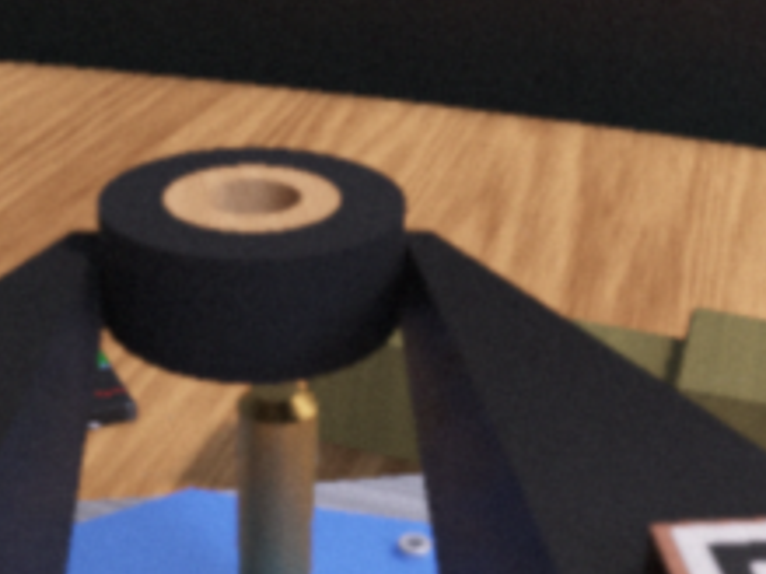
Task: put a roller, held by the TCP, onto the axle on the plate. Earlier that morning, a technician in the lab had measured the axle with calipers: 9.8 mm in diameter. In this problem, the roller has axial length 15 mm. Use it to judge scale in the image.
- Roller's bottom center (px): (251, 315)
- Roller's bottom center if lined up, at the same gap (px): (277, 308)
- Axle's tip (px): (276, 389)
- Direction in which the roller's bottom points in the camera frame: [0.00, 0.90, 0.43]
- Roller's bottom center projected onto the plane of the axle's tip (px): (251, 396)
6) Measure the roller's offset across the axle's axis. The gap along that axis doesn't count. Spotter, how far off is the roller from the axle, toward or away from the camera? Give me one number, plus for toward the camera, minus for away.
+1.7 mm
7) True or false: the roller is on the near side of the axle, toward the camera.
True
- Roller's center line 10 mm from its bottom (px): (251, 234)
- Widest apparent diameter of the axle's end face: 48 px
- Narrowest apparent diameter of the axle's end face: 24 px
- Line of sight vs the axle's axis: 60.1°
